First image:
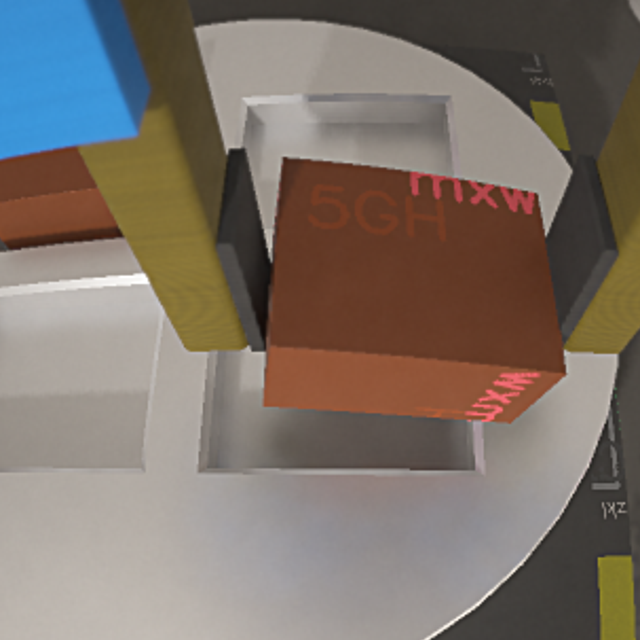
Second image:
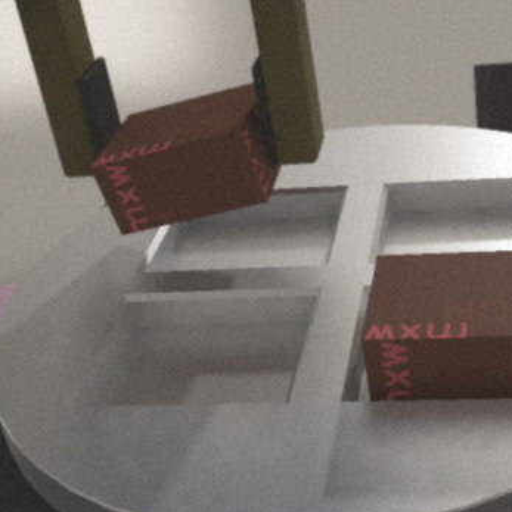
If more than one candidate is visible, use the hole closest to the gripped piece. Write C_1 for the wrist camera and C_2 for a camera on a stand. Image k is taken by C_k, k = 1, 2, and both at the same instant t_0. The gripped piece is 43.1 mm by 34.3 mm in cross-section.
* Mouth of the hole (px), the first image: (341, 363)
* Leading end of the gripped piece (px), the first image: (389, 324)
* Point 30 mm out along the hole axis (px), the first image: (336, 280)
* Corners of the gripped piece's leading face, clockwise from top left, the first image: (272, 235), (493, 260), (510, 423), (262, 406)
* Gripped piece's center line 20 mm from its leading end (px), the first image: (419, 262)
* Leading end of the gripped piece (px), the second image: (208, 189)
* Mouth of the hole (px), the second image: (247, 226)
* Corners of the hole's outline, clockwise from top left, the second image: (182, 195), (343, 187), (323, 262), (142, 269)
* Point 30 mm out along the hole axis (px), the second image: (229, 133)
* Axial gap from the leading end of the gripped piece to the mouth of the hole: 13.6 mm
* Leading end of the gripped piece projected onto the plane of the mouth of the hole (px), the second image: (217, 230)
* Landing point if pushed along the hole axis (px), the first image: (386, 357)
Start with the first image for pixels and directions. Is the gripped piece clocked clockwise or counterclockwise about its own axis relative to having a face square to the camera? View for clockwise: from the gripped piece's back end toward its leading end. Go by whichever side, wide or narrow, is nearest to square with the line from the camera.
Counterclockwise
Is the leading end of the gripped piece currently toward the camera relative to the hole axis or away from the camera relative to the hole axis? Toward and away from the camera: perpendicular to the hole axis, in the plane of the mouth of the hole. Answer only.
Away
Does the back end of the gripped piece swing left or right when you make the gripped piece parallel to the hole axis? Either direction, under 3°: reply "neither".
Left
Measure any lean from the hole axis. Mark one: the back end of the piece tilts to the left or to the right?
right
